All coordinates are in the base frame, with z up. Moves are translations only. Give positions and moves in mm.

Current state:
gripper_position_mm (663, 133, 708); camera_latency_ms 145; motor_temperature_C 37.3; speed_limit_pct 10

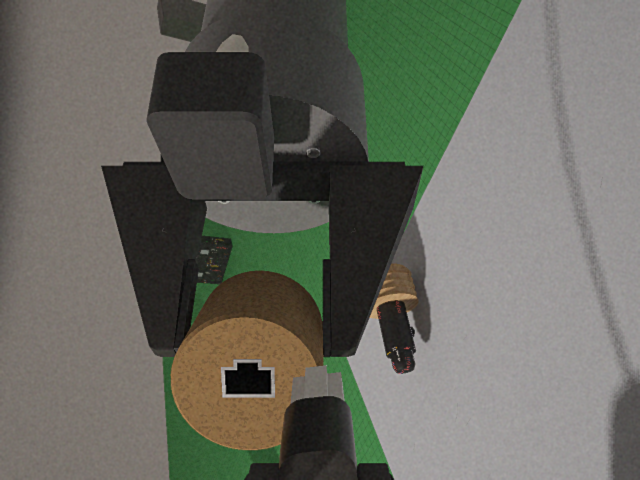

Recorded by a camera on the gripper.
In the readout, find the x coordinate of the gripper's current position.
663 mm
